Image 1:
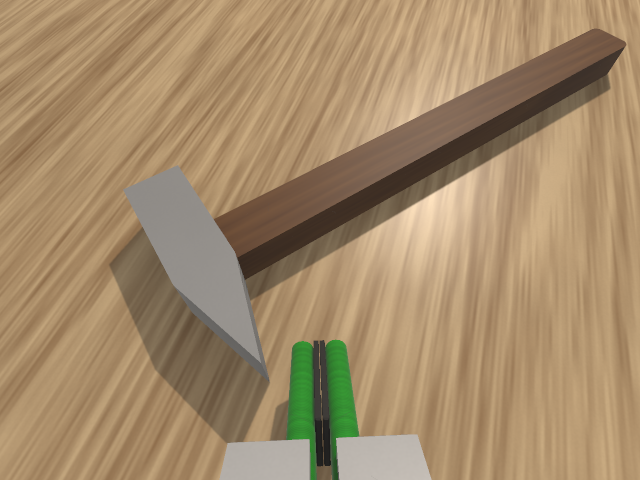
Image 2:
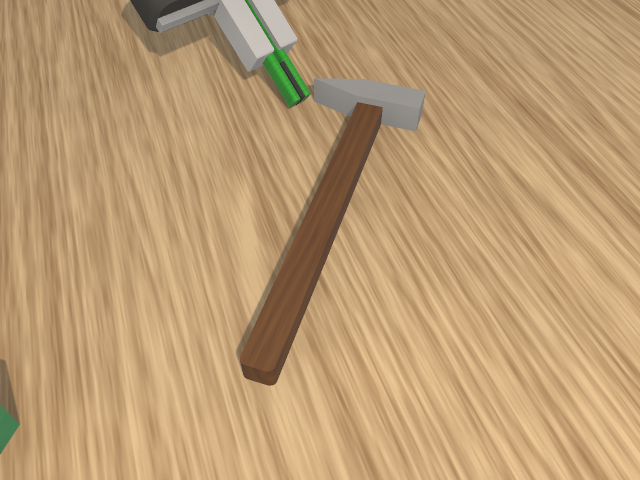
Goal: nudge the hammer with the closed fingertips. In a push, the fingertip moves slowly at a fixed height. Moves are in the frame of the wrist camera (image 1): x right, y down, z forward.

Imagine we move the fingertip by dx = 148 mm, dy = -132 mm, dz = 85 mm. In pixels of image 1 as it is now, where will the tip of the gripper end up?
(603, 59)

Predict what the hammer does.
It slides along with almost no turn.

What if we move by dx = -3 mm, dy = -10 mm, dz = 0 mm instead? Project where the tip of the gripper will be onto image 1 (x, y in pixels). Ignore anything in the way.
(309, 327)

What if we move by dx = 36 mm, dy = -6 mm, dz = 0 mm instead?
(434, 339)

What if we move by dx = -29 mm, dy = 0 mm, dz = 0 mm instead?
(225, 360)
